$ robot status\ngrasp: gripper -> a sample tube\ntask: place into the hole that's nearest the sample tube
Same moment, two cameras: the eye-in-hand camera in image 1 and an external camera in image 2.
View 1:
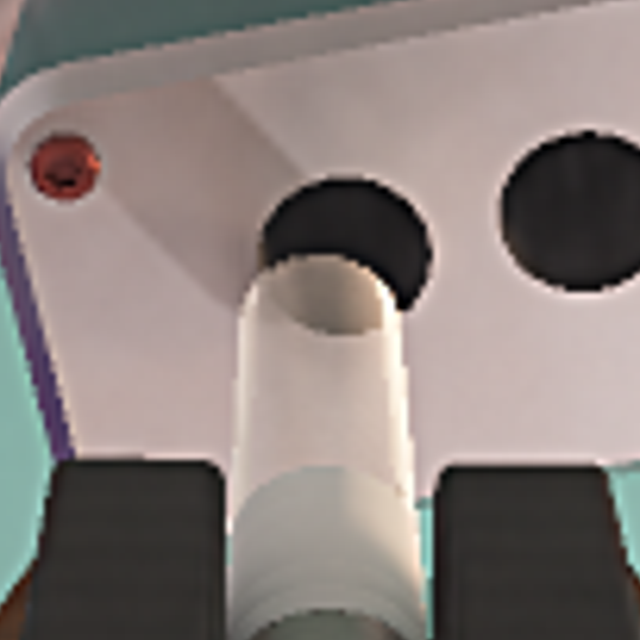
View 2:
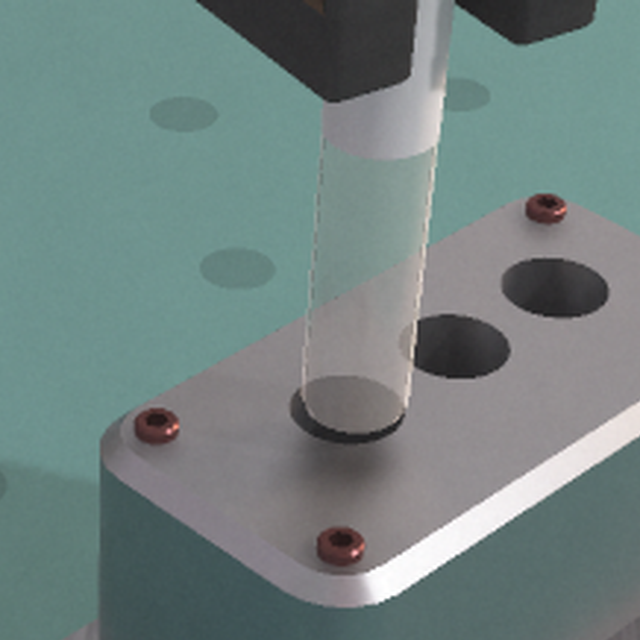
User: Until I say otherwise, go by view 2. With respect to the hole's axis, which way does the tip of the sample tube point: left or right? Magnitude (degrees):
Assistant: 0 degrees
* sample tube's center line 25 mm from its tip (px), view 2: [378, 149]
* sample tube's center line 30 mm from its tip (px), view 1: [324, 583]
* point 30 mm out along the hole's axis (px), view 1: [355, 502]
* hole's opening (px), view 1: [344, 257]

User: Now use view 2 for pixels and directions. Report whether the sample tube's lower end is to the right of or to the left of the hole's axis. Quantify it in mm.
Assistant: right, 0.6 mm
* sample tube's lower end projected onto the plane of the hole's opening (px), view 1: [318, 300]
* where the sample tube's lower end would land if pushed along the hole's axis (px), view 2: [351, 430]
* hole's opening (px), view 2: [346, 409]
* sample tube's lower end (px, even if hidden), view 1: [319, 320]
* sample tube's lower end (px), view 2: [353, 404]
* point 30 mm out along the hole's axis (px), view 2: [375, 104]
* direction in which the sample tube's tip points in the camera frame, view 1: [-0.01, -0.35, 0.94]

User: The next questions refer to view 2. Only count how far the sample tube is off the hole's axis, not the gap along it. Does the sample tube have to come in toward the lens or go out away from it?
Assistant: out

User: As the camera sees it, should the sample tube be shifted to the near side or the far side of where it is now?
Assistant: the far side

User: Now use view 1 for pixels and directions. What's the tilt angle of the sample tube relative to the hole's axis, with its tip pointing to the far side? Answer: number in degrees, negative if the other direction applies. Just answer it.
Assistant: 0
